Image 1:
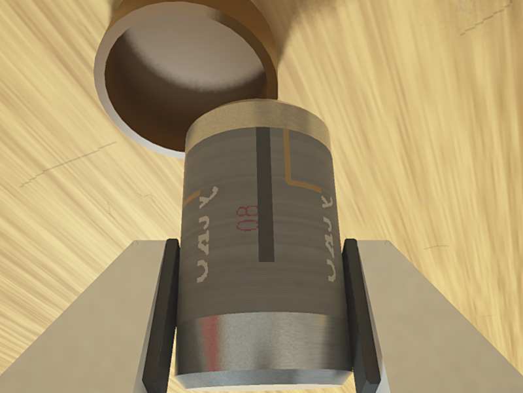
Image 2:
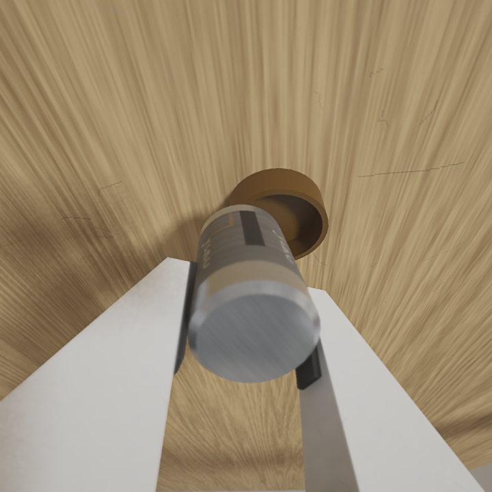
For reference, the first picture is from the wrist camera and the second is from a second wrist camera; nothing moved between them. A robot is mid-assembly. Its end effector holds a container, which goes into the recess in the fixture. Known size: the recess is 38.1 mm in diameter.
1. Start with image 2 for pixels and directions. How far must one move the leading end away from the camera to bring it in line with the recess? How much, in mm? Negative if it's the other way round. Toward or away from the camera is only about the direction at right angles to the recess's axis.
8.2
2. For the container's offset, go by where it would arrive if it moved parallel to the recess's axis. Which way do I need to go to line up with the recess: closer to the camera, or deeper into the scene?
Deeper into the scene.
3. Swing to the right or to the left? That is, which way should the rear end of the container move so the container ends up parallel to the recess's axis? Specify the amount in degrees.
Left, 6 degrees
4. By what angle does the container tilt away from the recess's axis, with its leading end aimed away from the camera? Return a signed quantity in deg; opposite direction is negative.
19
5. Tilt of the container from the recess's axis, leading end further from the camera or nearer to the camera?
Further
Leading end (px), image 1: x=257, y=135
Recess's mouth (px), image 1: x=187, y=91
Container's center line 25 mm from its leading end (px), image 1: x=260, y=245
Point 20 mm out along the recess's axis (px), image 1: x=176, y=147
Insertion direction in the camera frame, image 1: [0.00, -0.72, 0.69]
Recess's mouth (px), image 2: x=276, y=231
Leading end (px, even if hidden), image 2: x=240, y=242
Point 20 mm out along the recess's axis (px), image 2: x=280, y=267
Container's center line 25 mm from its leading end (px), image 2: x=246, y=279
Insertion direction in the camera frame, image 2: [0.00, -0.72, 0.69]
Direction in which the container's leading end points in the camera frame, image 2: [-0.09, -0.46, 0.89]
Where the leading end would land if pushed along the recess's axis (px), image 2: x=240, y=217
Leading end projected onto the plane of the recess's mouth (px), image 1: x=258, y=99
